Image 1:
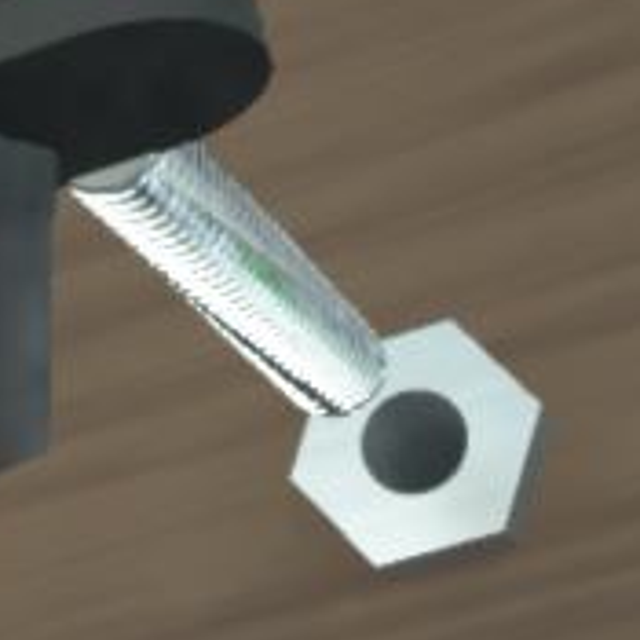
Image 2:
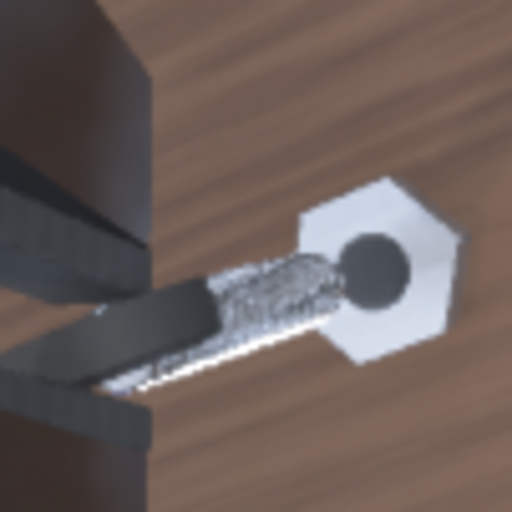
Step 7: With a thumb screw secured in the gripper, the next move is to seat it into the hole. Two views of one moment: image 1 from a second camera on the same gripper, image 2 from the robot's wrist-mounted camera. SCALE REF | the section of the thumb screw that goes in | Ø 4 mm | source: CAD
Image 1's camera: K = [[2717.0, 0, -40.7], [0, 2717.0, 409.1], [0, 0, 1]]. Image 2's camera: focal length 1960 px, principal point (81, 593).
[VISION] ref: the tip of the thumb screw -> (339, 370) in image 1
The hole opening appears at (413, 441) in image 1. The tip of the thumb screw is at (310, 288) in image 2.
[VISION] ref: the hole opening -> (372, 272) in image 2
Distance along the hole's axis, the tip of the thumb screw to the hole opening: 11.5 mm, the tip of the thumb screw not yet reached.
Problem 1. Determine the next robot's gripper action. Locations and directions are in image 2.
It's lined up and straight, so slide it straight in.
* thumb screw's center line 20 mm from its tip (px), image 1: (167, 197)
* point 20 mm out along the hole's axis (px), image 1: (273, 299)
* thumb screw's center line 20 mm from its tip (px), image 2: (169, 331)
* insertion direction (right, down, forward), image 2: [0.42, -0.23, 0.88]
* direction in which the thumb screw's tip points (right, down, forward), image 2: [0.42, -0.23, 0.88]
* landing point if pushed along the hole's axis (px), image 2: (372, 269)
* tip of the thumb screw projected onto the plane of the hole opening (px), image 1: (413, 446)
